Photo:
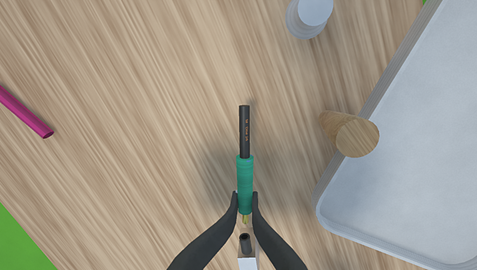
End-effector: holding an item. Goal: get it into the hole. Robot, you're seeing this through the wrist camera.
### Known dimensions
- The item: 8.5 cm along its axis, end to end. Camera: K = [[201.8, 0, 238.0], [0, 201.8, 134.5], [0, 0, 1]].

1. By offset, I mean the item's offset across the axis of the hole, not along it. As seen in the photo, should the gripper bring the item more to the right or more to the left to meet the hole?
It should bring it more to the left.
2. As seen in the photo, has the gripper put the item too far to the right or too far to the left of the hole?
It has put it too far to the right.
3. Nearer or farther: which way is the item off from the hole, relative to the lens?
Farther
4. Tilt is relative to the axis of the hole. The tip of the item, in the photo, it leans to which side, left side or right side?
left
